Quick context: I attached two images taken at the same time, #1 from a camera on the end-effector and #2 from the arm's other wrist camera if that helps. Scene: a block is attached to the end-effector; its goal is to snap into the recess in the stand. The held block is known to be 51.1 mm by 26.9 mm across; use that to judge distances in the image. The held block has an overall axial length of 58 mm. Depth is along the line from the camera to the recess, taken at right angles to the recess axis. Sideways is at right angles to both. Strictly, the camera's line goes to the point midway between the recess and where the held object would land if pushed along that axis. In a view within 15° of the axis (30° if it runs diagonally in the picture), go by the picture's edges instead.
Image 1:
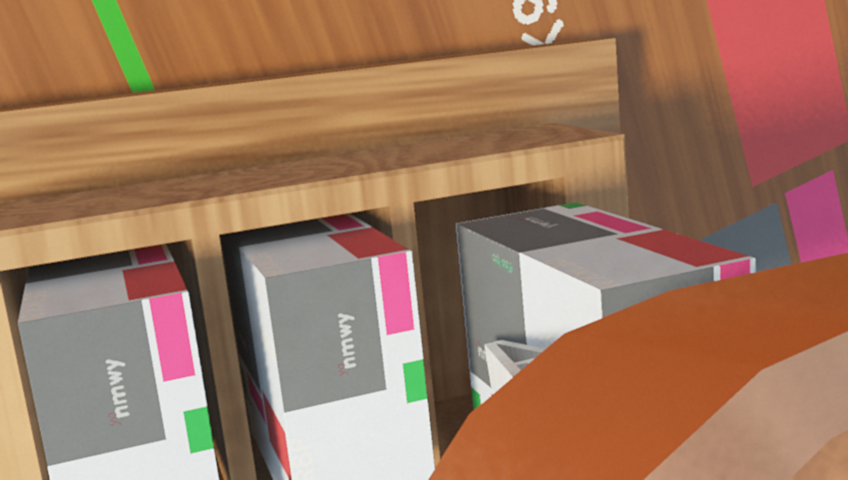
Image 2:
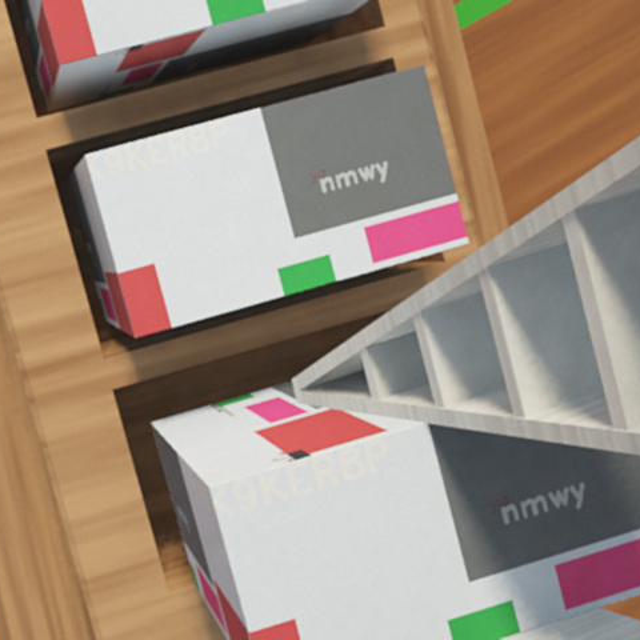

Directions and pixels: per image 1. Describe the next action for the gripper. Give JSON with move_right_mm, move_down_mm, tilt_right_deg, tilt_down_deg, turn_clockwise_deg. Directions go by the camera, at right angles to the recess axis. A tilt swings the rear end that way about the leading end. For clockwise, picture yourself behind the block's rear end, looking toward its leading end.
{"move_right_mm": -1.6, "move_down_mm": 0.2, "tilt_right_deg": 0, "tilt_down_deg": 0, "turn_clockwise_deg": 0}
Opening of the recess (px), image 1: (502, 321)
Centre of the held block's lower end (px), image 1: (526, 331)
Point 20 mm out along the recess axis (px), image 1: (543, 348)
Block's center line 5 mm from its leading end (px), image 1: (536, 337)
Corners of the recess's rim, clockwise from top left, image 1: (413, 202), (564, 176), (581, 428), (440, 464)
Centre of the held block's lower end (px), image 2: (327, 458)
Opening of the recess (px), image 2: (311, 440)
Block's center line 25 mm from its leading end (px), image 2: (371, 485)
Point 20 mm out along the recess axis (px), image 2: (343, 459)
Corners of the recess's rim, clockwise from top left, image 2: (112, 389), (452, 291), (503, 490), (168, 592)
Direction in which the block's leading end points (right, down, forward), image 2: [-0.12, -0.05, 0.99]
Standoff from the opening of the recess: 8.8 mm
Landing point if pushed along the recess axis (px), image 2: (314, 450)
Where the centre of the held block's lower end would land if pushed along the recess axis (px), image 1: (509, 320)
